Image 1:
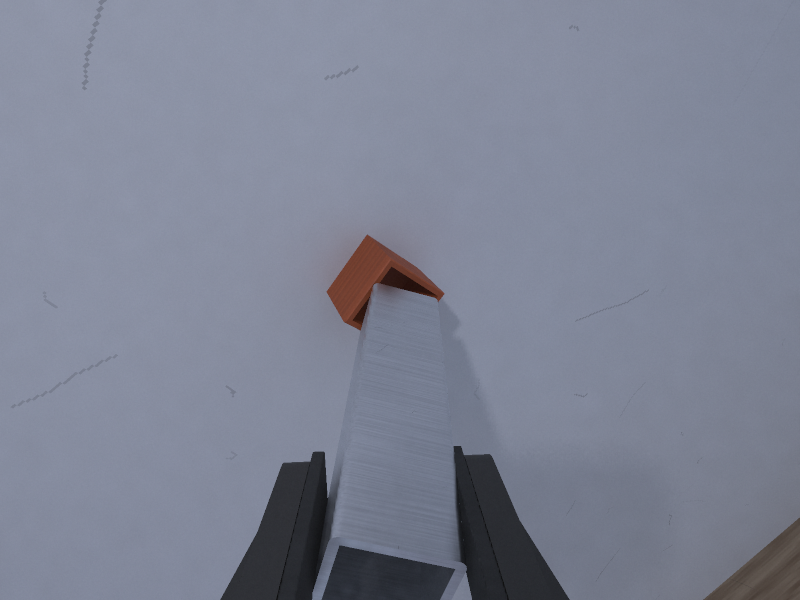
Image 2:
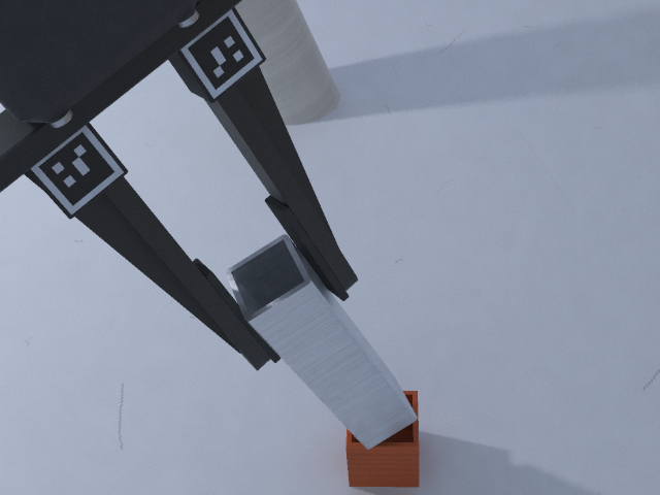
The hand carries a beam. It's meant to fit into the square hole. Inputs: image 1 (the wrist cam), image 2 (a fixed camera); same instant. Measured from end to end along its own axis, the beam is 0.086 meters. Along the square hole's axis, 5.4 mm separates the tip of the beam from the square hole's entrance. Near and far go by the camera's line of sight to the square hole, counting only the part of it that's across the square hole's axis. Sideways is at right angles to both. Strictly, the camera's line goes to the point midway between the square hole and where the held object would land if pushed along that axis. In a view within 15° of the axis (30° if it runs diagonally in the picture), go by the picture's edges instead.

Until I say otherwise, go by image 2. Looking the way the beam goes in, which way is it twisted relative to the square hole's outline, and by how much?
Counterclockwise, 23°
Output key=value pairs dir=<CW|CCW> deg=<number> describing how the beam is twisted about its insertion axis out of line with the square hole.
dir=CCW deg=23
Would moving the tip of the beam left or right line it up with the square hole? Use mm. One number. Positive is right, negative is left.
0.7
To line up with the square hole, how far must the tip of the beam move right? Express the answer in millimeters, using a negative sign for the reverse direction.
0.7
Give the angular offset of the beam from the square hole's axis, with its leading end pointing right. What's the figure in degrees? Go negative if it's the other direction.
19
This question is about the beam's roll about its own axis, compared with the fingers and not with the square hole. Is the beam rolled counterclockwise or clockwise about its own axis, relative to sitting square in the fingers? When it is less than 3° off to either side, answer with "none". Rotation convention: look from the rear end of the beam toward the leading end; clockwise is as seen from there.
clockwise
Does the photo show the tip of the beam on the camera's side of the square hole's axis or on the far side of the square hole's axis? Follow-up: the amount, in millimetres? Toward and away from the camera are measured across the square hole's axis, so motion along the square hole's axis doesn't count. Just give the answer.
1.6 mm to the camera's side
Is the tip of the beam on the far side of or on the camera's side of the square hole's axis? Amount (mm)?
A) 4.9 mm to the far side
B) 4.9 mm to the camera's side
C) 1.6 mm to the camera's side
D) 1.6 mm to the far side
C
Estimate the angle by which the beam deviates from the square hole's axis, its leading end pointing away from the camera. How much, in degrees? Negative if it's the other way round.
12
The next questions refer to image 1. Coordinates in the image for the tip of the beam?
(397, 319)
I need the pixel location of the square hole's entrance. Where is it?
(396, 307)
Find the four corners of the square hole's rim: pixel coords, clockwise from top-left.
(391, 266), (438, 296), (400, 345), (352, 320)
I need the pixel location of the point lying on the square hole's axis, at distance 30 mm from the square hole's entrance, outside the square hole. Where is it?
(436, 358)
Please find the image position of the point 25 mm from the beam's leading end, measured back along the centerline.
(395, 364)
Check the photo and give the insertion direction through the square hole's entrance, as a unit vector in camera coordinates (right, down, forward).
[-0.36, -0.43, 0.83]
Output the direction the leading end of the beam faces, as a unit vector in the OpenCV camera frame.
[0.02, -0.43, 0.90]
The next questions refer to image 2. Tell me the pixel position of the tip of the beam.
(380, 411)
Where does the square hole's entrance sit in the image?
(382, 417)
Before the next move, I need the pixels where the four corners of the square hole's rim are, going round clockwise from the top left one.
(353, 394), (412, 394), (413, 442), (351, 442)
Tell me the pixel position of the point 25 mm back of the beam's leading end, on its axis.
(352, 378)
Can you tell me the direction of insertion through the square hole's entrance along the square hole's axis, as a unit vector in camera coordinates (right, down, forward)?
[0.07, 0.76, 0.65]
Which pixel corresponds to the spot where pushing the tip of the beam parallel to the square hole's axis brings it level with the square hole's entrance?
(380, 421)
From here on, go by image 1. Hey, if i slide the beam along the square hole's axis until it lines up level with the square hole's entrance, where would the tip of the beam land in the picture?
(391, 311)
